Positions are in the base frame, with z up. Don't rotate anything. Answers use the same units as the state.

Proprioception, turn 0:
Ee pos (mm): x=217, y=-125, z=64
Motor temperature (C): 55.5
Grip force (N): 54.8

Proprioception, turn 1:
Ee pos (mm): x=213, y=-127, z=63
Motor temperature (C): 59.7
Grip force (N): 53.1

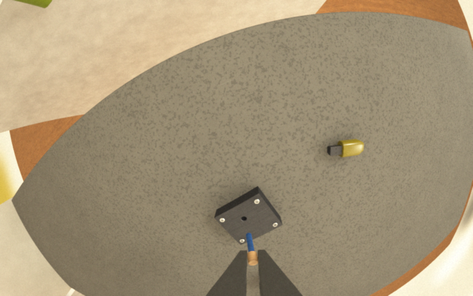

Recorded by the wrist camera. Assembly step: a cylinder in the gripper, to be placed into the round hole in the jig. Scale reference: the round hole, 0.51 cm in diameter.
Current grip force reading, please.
53.1 N

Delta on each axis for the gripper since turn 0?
x=-4, y=-2, z=-1

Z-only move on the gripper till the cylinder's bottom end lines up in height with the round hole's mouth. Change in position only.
x=0, y=0, z=-30
